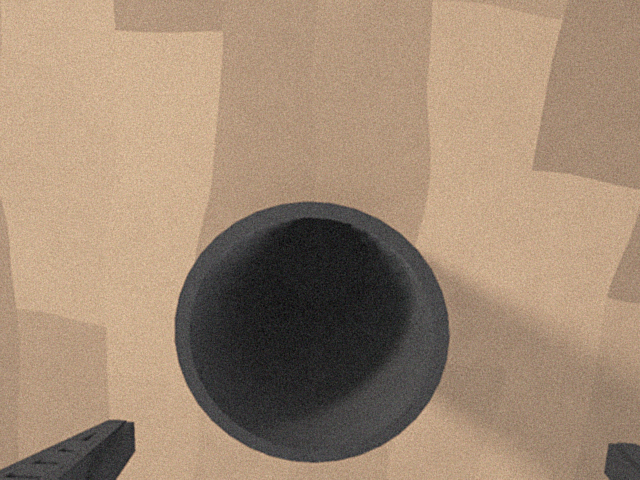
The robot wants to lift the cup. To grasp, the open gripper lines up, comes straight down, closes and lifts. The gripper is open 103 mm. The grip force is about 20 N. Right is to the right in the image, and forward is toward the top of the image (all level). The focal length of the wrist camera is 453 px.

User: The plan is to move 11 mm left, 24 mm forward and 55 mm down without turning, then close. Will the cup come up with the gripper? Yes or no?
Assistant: Yes
